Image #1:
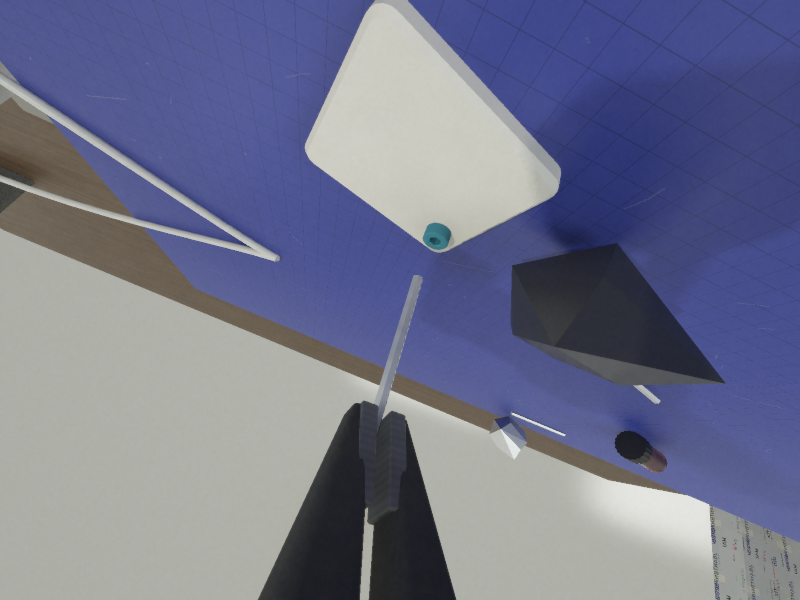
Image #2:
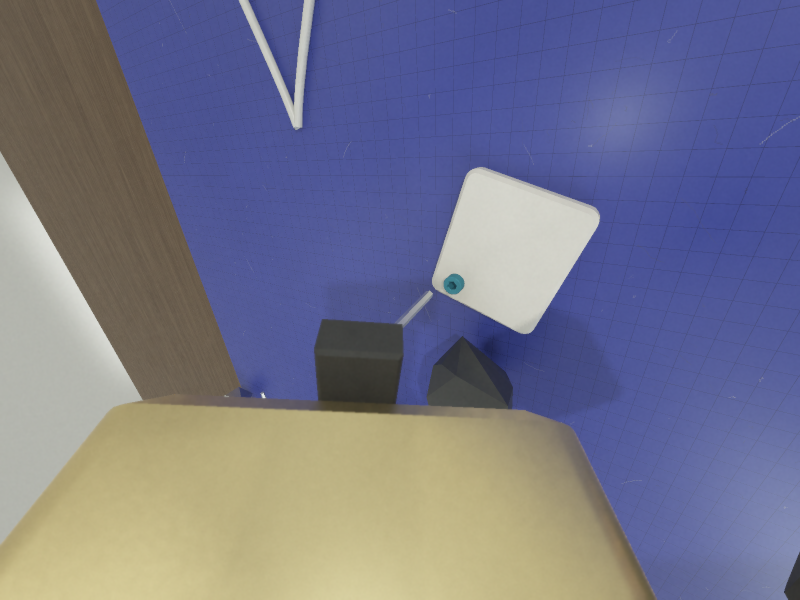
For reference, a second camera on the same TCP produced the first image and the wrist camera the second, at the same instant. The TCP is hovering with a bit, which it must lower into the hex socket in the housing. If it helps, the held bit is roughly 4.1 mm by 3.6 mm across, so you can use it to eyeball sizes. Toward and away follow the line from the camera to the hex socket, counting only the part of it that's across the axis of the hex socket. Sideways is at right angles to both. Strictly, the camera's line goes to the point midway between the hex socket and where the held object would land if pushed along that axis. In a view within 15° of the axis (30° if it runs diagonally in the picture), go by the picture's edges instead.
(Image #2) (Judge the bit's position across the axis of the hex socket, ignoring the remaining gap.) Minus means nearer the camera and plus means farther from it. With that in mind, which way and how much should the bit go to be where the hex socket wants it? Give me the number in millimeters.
-3.8 mm

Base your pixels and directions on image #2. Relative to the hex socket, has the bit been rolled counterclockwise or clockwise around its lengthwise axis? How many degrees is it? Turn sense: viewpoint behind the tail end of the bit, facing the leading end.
Counterclockwise, 5°

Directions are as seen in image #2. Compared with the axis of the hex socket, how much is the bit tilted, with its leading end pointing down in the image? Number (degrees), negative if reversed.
-2

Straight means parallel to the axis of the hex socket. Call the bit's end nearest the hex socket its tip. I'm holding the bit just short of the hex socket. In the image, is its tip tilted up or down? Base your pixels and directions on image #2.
Up
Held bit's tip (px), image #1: [418, 277]
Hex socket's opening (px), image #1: [434, 242]
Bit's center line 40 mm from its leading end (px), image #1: [386, 382]
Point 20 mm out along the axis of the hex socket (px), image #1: [418, 286]
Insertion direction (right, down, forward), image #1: [0.33, -0.85, 0.42]
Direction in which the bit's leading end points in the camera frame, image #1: [0.28, -0.87, 0.41]
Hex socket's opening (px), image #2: [451, 286]
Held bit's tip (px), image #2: [429, 293]
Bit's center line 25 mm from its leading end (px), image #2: [403, 320]
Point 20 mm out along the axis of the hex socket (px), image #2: [434, 303]
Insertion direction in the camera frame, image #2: [0.51, -0.42, 0.75]
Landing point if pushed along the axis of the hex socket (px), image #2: [440, 283]
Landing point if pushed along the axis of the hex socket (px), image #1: [428, 249]
